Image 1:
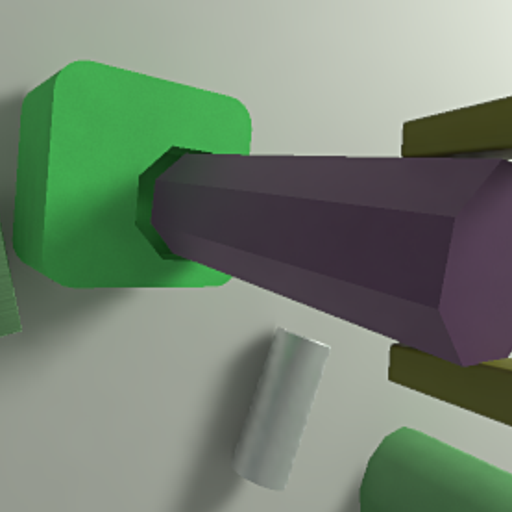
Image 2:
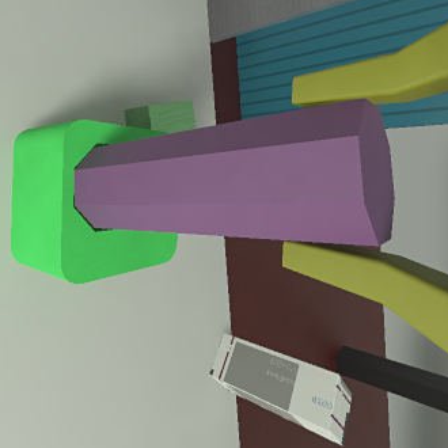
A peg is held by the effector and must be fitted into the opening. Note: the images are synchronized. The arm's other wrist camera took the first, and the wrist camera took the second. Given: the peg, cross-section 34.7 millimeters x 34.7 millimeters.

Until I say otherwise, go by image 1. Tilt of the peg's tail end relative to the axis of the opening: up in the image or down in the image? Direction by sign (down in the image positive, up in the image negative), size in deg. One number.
3.7
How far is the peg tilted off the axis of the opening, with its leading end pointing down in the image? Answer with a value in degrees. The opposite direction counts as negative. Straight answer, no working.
-3.7
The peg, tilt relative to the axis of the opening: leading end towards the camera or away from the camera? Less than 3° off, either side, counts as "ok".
ok
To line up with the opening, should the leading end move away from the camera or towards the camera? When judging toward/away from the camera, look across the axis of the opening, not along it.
towards
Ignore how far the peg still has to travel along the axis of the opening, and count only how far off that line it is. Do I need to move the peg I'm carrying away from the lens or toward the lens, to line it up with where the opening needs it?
I need to move it toward the lens.
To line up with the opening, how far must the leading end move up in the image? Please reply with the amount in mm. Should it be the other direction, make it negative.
0.0
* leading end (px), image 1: (197, 205)
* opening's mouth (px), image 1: (187, 205)
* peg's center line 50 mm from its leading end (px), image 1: (291, 224)
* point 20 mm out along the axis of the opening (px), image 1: (219, 207)
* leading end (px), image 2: (106, 187)
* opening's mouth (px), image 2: (110, 187)
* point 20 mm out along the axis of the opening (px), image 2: (140, 188)
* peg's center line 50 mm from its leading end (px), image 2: (197, 181)
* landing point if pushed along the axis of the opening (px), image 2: (104, 187)
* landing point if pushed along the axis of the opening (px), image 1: (195, 205)
